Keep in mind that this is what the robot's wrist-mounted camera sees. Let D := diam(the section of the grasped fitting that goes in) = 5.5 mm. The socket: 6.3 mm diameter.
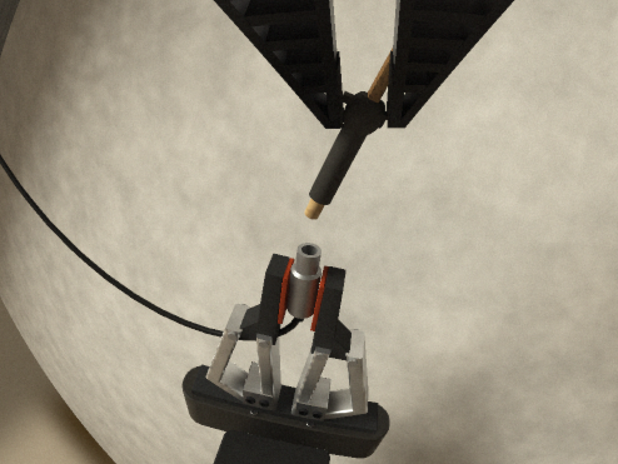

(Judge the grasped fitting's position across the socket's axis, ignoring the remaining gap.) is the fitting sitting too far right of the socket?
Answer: no

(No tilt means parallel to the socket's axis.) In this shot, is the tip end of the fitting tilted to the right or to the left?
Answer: It's tilted to the left.
